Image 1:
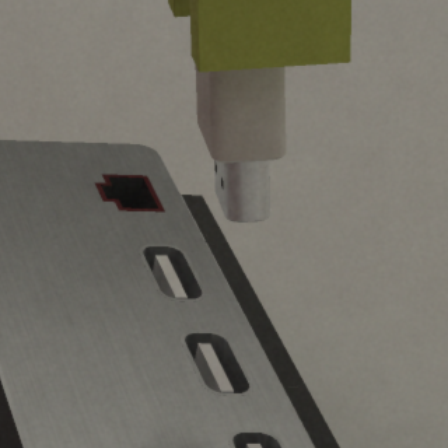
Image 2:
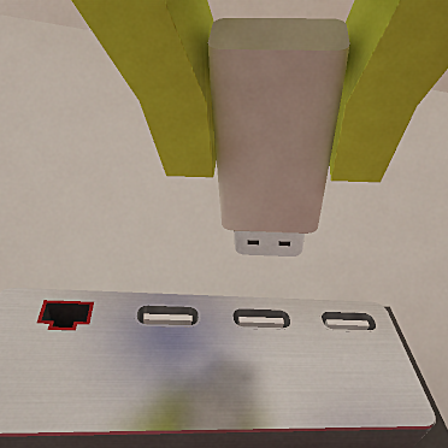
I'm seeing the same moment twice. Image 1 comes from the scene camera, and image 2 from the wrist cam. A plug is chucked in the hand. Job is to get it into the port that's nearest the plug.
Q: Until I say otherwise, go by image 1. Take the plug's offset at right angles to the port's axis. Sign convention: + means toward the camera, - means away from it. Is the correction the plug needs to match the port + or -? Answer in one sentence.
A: The correction is +.
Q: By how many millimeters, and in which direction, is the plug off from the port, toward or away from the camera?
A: 3 mm away from the camera
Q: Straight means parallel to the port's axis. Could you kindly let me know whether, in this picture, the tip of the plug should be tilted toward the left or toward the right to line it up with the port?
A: The tip should be tilted toward the left.
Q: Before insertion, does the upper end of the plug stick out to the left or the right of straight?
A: left
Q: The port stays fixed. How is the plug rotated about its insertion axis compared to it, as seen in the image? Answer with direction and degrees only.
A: clockwise 9.1 degrees
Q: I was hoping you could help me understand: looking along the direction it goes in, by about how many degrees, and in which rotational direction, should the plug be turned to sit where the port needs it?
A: 9.1° counterclockwise
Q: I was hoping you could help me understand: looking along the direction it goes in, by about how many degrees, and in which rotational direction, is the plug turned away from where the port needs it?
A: 9.1° clockwise
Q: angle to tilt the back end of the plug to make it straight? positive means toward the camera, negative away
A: +6.9°
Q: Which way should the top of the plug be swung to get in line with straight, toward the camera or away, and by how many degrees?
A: Toward the camera, 6.9°
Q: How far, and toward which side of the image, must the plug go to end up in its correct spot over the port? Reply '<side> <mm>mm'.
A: right 1mm
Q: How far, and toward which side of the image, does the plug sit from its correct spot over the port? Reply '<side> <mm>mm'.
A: left 1mm
